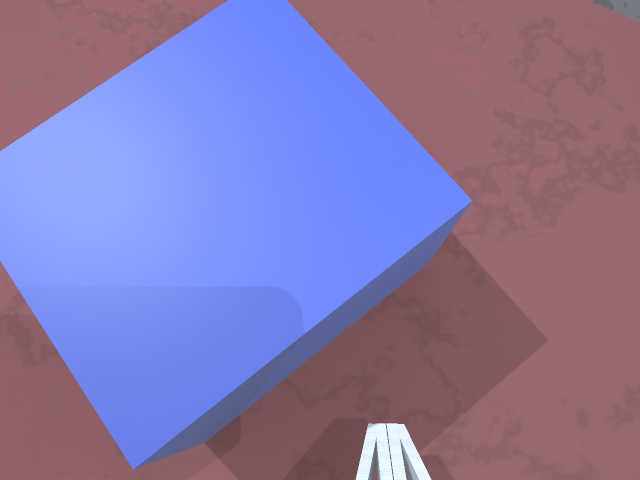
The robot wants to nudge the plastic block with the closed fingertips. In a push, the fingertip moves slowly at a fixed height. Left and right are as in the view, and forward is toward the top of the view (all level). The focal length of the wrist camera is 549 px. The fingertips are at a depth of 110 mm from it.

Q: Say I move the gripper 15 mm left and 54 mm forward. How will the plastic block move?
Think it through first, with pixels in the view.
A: The push goes from (385, 435) to (313, 186).
In the view, it goes mostly up.
The center of mass is at (231, 230). Projected to the push's height, it's at (238, 240).
The push's line passes right of the center of mass.
Pushing up, right of the center of mass, turns it counterclockwise.
Answer: It slides, and turns counterclockwise by about 35° (seen from above).

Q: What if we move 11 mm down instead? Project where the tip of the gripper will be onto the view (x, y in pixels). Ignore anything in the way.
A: (380, 432)

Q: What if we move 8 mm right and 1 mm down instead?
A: (425, 435)

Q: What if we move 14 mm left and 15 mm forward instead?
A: (317, 359)

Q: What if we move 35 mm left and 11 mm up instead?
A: (201, 439)

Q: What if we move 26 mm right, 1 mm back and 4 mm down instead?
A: (509, 441)
